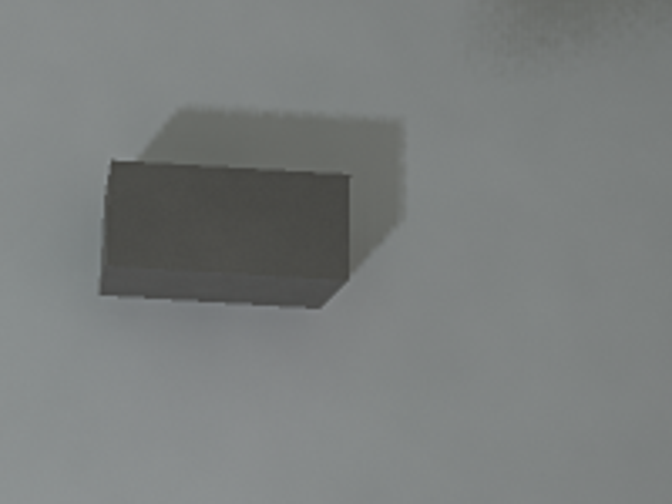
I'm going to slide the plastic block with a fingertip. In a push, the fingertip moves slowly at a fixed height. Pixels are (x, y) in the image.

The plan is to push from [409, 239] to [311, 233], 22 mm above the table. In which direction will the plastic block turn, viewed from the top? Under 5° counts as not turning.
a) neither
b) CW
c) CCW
a

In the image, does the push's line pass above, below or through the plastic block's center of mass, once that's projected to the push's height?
Through it
